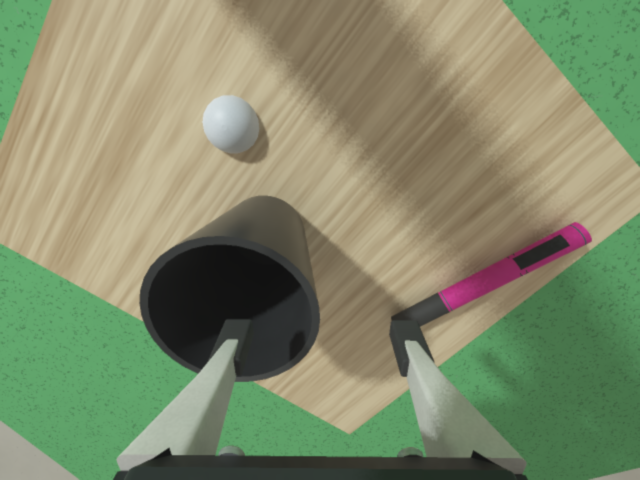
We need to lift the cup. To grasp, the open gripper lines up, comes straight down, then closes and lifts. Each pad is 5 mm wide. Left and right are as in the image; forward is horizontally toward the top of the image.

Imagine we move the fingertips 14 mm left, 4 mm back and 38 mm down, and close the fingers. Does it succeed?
Yes.
